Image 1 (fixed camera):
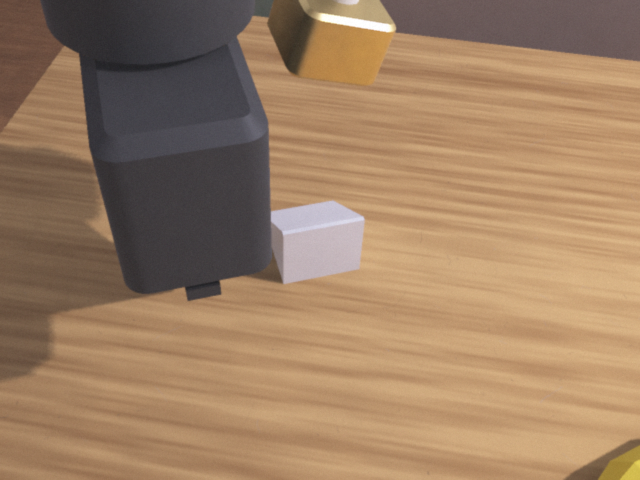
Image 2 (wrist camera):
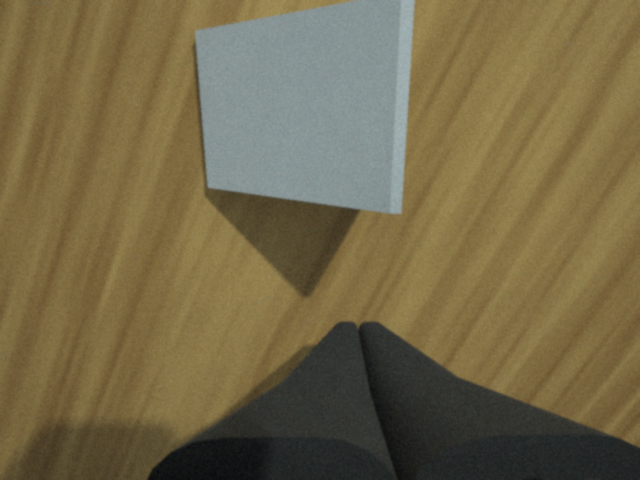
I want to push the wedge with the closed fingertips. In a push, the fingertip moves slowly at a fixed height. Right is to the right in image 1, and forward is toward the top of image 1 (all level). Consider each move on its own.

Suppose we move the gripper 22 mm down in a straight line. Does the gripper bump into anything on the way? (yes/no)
yes

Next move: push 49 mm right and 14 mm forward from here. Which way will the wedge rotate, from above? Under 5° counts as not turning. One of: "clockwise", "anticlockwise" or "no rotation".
anticlockwise

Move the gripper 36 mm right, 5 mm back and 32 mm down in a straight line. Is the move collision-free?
No.

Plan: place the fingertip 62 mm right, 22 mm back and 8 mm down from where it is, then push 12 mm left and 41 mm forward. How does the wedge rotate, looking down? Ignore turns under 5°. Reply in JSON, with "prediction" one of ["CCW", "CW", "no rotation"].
{"prediction": "no rotation"}

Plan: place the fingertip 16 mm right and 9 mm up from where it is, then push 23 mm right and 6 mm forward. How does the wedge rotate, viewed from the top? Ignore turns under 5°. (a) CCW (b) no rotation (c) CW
a

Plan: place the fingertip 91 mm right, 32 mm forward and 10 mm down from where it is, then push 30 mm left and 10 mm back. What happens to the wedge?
It slides, and turns clockwise by about 5° (seen from above).

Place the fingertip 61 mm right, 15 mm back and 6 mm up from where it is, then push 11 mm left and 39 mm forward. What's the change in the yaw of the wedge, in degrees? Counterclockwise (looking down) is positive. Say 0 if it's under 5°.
0

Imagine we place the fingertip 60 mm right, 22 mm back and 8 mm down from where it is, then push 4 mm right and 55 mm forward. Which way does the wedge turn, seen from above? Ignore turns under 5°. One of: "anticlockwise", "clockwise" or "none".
anticlockwise
